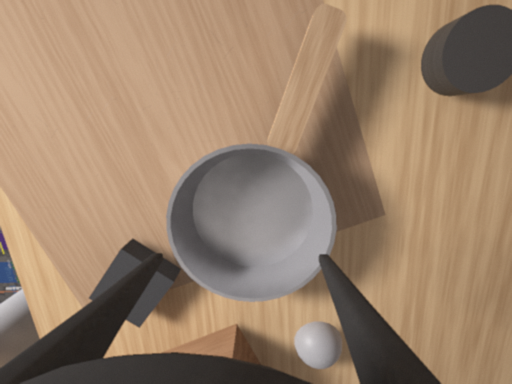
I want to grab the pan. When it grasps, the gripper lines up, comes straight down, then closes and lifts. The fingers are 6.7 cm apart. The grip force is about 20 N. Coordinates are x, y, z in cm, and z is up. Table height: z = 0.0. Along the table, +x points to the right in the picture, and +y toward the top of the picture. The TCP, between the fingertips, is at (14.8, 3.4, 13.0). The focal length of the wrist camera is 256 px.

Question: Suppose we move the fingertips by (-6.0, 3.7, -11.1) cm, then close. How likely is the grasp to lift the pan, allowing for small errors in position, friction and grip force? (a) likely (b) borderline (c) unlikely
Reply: c
